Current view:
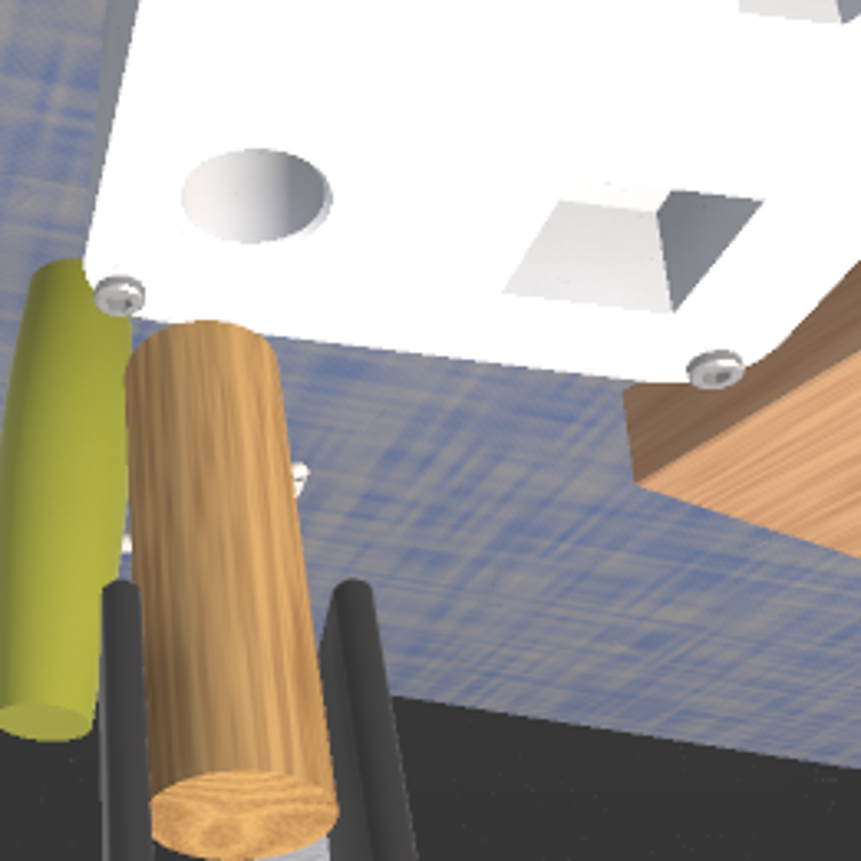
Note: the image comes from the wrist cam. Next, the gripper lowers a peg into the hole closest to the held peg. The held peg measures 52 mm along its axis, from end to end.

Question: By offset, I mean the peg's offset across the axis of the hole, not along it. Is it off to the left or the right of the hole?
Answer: left

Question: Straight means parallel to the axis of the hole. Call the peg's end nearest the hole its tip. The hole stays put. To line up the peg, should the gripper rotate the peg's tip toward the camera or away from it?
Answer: Rotate the tip 9° toward the camera.

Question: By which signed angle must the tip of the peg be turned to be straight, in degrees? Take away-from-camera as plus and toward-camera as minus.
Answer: -9°

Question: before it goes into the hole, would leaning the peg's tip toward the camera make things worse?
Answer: no

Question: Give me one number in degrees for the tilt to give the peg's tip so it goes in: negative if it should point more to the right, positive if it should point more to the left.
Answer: -5°

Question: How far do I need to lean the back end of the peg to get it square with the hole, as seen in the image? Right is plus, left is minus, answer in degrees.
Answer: -5°

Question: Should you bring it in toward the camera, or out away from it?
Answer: Out away from it

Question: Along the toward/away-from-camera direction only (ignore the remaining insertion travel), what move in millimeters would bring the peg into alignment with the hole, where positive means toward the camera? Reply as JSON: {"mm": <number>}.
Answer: {"mm": -7.5}
